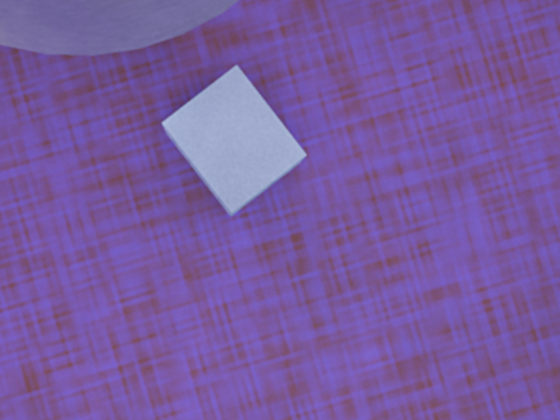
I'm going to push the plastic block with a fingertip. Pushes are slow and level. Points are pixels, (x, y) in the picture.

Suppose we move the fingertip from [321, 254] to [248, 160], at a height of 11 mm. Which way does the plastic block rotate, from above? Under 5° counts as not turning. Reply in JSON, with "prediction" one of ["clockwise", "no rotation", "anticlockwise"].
{"prediction": "no rotation"}
